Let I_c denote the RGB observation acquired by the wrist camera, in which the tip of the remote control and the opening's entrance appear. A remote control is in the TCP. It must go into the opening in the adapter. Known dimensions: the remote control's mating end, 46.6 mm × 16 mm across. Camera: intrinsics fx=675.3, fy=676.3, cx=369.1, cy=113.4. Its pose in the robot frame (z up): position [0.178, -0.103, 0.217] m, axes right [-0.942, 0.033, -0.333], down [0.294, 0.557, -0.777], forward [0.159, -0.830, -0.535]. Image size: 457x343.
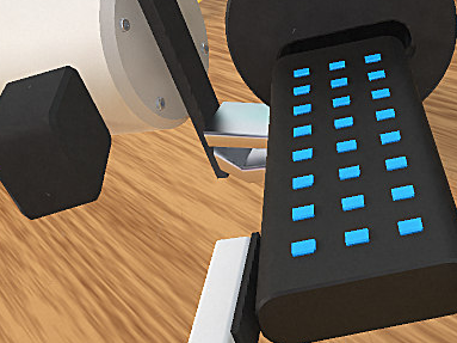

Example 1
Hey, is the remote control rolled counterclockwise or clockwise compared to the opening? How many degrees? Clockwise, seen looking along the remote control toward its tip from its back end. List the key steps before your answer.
Across its tip, its midline runs from [276, 78] to [403, 52]
Matched to the opening, that would run from [277, 81] to [402, 49]
So it's rolled about 3° clockwise
Final answer: 3° clockwise
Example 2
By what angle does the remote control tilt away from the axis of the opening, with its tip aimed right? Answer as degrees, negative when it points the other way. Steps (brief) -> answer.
Tip at [339, 65]
50 mm back along its center line: [348, 141]
If it were straight, that would be at [336, 146]
The difference has a component of 12.3 px right
At about 3.5 px/mm, that's 12.3 / 3.5 = 3.5 mm
Its back end leans asin(3.5 / 50) = 4° that way, so its tip points left
Final answer: -4
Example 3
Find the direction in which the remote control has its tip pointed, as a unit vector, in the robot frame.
[0.08, -1.00, -0.04]
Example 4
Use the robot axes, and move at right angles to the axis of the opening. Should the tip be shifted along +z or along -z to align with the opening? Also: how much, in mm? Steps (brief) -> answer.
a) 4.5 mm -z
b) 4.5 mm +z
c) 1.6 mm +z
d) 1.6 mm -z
Move right ≈ 2.1 mm, along [-0.93, 0.02, -0.38]
Move to the far side ≈ -2.6 mm, along [0.38, 0.04, -0.92]
z: 2.1 × -0.38 + -2.6 × -0.92 = 1.6 mm
Final answer: c
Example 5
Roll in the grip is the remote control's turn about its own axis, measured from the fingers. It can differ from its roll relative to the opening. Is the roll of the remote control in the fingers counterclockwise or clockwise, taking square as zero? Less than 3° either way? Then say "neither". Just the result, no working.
neither
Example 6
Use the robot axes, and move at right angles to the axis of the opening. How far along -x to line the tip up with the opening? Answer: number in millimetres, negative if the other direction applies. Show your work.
Move right ≈ 2.1 mm, along [-0.93, 0.02, -0.38]
Move to the far side ≈ -2.6 mm, along [0.38, 0.04, -0.92]
x: 2.1 × -0.93 + -2.6 × 0.38 = -2.9 mm
Final answer: 2.9
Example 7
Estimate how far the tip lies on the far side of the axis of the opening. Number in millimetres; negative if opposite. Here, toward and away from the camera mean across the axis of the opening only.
2.6
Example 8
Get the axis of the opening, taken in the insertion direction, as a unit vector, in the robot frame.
[0.00, -1.00, -0.04]
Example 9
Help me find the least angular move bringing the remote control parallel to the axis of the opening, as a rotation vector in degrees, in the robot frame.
[0, 0, -4]
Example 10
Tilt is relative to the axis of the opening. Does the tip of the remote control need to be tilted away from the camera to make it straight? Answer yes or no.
no
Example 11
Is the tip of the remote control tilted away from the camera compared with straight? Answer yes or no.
yes
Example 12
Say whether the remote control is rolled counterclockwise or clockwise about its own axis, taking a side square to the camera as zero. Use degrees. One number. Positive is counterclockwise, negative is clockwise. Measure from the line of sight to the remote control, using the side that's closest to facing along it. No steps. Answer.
5
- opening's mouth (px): [345, 54]
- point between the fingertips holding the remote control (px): [364, 236]
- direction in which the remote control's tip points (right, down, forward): [-0.09, -0.50, 0.86]
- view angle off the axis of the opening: 27°
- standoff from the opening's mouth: 3.7 mm
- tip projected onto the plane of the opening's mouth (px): [339, 60]
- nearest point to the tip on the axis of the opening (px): [345, 58]
